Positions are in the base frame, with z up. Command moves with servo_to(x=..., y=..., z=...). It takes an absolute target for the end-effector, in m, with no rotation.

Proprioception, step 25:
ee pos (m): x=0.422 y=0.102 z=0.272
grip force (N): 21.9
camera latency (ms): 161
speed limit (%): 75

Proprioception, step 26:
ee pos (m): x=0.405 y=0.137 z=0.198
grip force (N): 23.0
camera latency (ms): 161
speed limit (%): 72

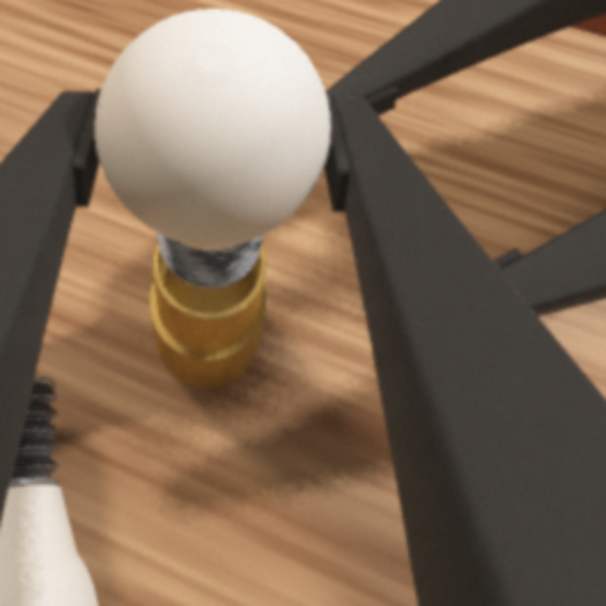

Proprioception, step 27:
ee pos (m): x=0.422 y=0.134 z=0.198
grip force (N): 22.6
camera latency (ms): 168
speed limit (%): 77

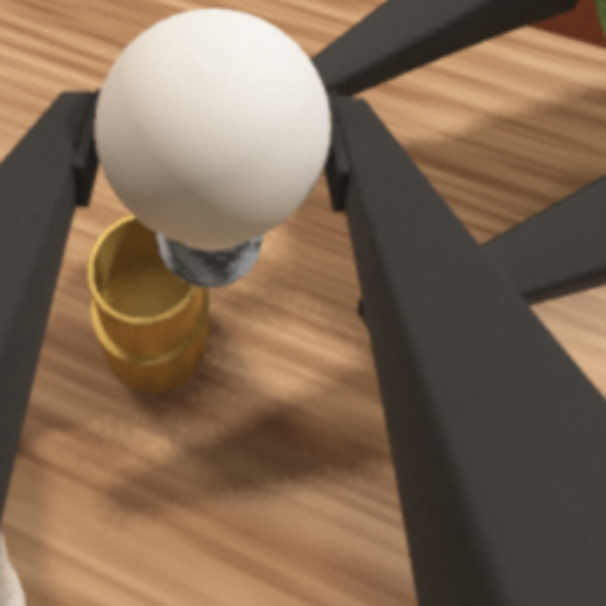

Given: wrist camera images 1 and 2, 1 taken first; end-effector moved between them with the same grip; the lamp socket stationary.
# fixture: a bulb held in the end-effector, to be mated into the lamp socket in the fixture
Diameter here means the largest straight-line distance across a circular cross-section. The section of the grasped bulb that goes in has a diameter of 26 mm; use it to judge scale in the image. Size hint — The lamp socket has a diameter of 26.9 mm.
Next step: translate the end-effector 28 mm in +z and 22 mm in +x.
servo_to(x=0.444, y=0.134, z=0.226)
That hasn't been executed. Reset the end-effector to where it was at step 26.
servo_to(x=0.405, y=0.137, z=0.198)
